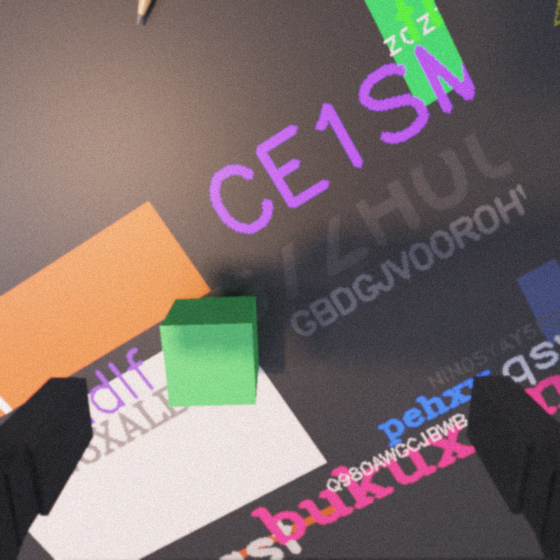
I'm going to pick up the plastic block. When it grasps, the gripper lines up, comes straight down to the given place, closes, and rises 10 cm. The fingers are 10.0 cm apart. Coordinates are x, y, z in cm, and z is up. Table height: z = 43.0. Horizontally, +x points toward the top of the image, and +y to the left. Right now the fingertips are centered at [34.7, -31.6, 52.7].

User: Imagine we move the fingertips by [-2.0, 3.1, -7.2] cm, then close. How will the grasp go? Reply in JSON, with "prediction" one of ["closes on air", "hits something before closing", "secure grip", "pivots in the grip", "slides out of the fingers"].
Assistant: {"prediction": "secure grip"}
